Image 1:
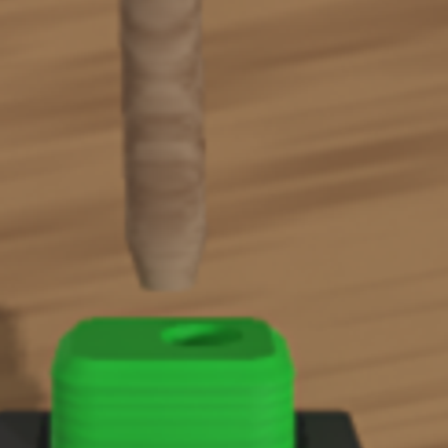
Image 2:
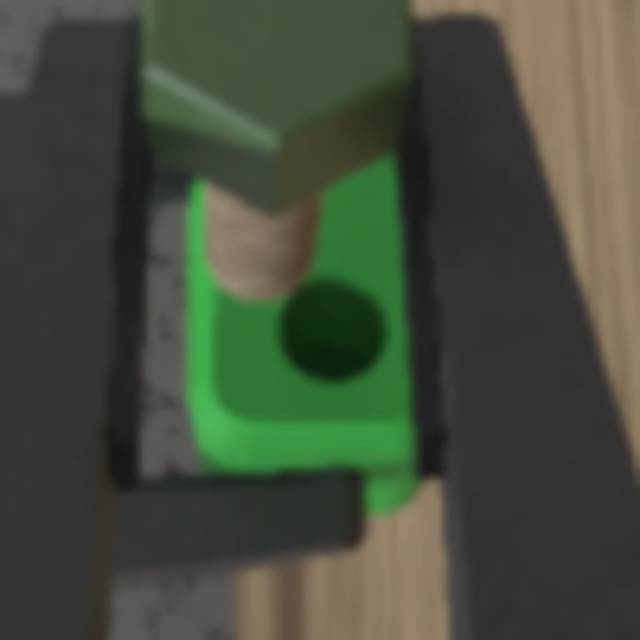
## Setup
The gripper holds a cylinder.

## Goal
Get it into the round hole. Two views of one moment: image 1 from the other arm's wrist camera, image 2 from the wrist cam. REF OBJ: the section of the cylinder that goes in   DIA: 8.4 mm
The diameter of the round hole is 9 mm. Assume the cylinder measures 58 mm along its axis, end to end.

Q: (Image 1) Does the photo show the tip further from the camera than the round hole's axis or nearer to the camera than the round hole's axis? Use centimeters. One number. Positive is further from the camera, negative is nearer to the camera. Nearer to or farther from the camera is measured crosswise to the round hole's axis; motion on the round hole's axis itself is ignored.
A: -0.59
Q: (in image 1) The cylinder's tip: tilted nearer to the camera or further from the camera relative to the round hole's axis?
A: Nearer
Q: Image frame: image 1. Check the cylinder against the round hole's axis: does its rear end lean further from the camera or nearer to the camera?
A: Further
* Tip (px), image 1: (167, 286)
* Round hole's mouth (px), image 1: (201, 335)
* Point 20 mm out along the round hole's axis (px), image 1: (201, 154)
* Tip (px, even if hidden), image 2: (259, 265)
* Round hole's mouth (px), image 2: (333, 329)
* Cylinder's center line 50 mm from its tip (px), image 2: (274, 48)
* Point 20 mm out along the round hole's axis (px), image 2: (338, 272)
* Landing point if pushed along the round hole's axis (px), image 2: (260, 285)
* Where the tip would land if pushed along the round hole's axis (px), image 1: (167, 350)
